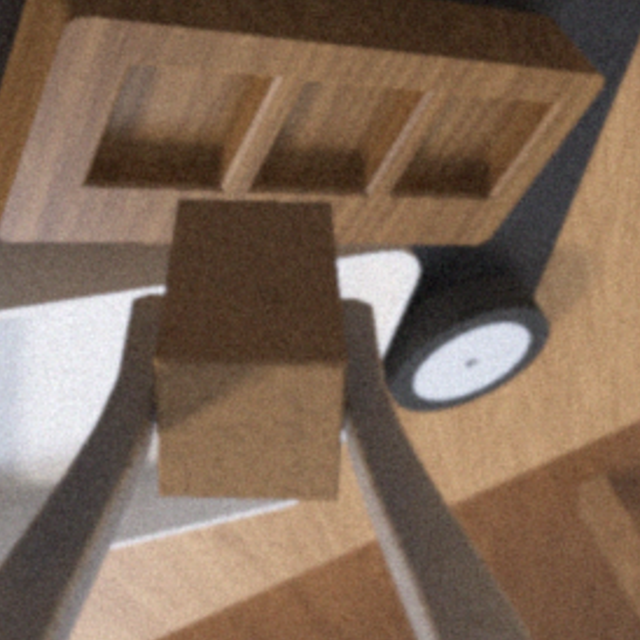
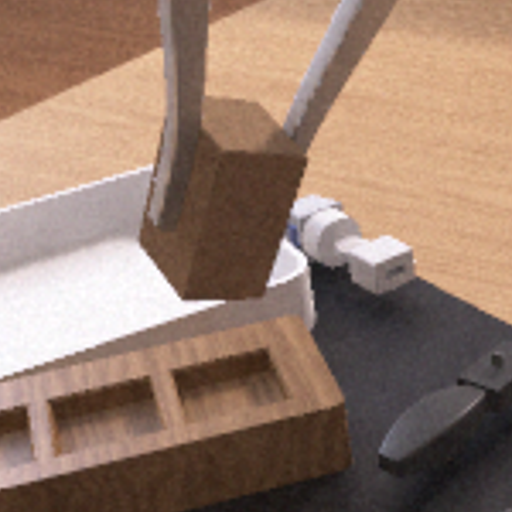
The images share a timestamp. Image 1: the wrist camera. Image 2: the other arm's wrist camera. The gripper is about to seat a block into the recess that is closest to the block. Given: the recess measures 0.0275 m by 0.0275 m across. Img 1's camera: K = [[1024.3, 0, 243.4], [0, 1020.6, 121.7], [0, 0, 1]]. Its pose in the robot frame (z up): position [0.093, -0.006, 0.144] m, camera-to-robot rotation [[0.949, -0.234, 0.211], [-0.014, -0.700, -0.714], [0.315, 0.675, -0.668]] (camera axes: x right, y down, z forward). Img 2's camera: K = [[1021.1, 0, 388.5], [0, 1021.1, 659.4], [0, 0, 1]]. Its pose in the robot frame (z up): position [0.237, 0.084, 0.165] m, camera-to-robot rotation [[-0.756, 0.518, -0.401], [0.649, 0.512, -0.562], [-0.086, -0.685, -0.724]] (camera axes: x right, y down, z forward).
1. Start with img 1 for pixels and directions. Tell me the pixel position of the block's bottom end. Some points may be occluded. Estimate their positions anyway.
(253, 261)
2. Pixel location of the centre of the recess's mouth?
(181, 132)
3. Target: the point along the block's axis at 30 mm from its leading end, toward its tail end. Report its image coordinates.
(250, 394)
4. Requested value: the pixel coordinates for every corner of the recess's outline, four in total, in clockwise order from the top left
(132, 66), (277, 80), (222, 188), (86, 183)
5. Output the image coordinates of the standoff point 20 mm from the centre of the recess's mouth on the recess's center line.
(214, 214)
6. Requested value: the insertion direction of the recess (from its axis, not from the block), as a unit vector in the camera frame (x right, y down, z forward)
[-0.31, -0.67, 0.67]
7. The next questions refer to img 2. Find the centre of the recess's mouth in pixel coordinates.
(228, 384)
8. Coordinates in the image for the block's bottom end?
(200, 272)
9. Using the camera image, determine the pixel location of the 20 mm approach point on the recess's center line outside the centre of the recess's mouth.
(213, 315)
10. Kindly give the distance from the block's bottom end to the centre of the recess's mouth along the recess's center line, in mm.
33.3 mm
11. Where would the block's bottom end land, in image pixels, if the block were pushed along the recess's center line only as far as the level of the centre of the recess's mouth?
(227, 391)
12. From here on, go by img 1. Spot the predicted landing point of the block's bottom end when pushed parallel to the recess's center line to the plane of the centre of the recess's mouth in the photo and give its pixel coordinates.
(192, 117)
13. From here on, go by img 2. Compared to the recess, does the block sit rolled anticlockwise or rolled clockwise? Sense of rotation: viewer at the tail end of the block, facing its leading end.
anticlockwise
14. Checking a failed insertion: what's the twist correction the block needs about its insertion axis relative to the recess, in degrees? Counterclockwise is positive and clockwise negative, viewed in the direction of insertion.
-19°
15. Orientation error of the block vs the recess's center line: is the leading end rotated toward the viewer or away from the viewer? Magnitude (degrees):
away, 9 degrees
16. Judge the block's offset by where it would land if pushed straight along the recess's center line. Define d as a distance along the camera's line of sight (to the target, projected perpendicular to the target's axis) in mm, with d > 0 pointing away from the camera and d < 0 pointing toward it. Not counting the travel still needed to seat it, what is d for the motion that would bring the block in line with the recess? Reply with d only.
3.8
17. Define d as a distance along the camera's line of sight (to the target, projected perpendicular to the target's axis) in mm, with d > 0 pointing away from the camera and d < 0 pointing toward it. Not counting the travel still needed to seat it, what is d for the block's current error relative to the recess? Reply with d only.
-3.8
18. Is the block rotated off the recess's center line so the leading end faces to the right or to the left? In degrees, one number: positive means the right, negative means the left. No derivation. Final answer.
-25
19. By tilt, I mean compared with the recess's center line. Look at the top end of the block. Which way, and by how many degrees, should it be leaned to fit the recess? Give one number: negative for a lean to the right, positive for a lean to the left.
+25°
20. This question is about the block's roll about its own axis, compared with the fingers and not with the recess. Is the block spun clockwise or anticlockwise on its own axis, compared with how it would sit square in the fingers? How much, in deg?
0 degrees
